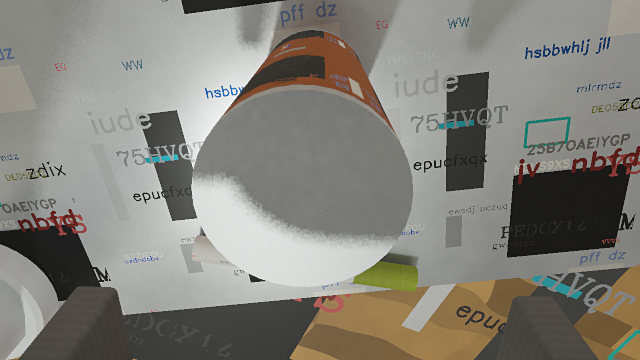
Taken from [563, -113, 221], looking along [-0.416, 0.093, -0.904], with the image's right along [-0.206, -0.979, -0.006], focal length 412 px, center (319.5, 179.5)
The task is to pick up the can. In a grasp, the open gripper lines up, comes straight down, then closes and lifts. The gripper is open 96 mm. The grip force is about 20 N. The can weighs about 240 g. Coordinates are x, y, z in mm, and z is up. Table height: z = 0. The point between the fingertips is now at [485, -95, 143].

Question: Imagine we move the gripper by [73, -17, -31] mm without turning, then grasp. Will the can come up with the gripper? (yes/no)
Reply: no

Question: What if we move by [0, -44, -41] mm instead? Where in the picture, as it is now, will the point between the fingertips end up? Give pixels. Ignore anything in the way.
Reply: [443, 217]

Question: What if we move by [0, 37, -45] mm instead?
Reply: [216, 250]

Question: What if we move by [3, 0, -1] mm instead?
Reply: [312, 317]

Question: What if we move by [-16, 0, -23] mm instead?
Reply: [326, 312]

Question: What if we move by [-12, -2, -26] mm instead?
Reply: [330, 293]

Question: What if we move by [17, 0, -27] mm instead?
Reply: [302, 219]
